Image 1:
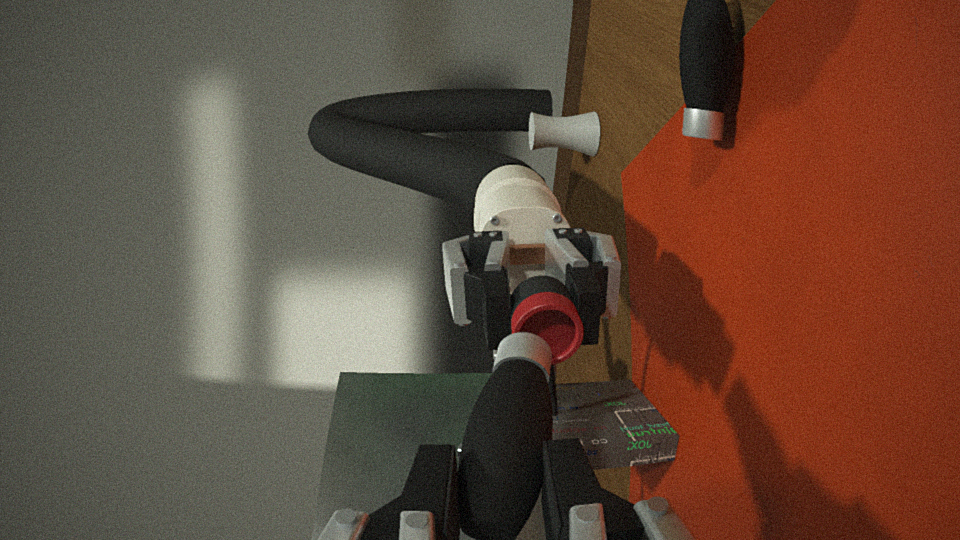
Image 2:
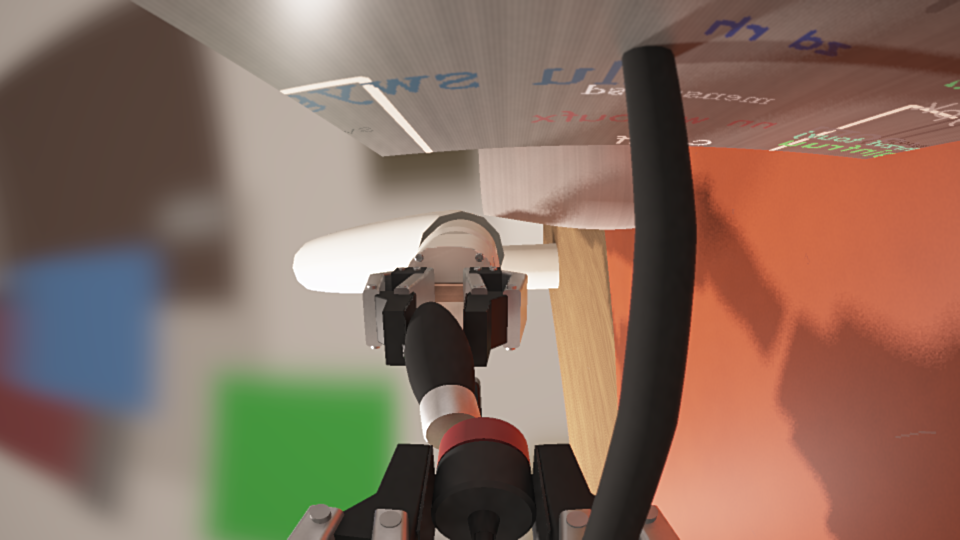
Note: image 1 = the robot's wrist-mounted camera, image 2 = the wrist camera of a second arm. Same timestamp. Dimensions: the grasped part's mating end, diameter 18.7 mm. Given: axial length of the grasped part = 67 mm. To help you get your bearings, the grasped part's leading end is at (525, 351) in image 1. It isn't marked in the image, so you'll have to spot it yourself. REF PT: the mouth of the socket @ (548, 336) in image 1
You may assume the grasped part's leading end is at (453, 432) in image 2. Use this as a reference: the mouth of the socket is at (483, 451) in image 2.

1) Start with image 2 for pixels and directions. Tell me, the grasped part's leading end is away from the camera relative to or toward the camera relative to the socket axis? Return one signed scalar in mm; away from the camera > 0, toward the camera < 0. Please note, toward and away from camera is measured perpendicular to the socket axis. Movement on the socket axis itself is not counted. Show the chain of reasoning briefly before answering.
Tip at (453, 432), socket at (483, 451)
Gap along the axis ≈ 8.1 mm
Pushed straight in, it lands at (452, 449)
Its miss has a component of 0.9 px toward the camera
Scale that way ≈ 2.57 px/mm
Offset = 0.9 / 2.57 = 0.4 mm
Answer: -0.4
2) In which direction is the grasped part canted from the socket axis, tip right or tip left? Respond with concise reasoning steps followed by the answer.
Tip at (453, 432)
50 mm back along its center line: (434, 339)
If it were straight, that would be at (461, 358)
The difference has a component of 26.5 px left
At about 2.49 px/mm, that's 26.5 / 2.49 = 10.6 mm
Its tail end leans asin(10.6 / 50) = 12° that way, so its tip points right
Answer: right
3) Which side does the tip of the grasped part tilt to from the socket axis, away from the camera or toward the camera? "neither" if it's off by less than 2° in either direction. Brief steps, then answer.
Tip at (453, 432)
50 mm back along its center line: (434, 339)
If it were straight, that would be at (461, 358)
The difference has a component of 19.9 px toward the camera
At about 2.22 px/mm, that's 19.9 / 2.22 = 9.0 mm
Its tail end leans asin(9.0 / 50) = 10° that way, so its tip points away from the camera
Answer: away
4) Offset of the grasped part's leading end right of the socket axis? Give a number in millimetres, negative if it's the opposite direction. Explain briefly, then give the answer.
Tip at (453, 432), socket at (483, 451)
Gap along the axis ≈ 8.1 mm
Pushed straight in, it lands at (452, 449)
Its miss has a component of 31.5 px left
Scale that way ≈ 3.42 px/mm
Offset = 31.5 / 3.42 = 9.2 mm
Answer: -9.2
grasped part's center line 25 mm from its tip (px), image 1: (514, 406)
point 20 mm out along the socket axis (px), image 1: (556, 367)
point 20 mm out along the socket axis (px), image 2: (483, 413)
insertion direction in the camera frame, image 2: [0.00, 0.29, -0.96]
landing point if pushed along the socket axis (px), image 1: (523, 339)
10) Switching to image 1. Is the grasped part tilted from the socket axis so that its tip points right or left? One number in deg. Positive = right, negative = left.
13
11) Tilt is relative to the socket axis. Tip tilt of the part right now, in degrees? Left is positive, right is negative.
-13°
